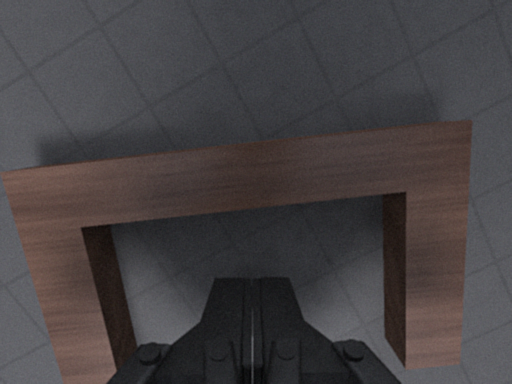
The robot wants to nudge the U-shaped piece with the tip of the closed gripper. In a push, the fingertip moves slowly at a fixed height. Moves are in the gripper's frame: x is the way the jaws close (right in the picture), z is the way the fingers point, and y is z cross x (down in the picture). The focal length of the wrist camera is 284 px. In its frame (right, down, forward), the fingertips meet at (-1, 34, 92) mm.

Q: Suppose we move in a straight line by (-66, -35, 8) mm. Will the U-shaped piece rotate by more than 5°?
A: Yes
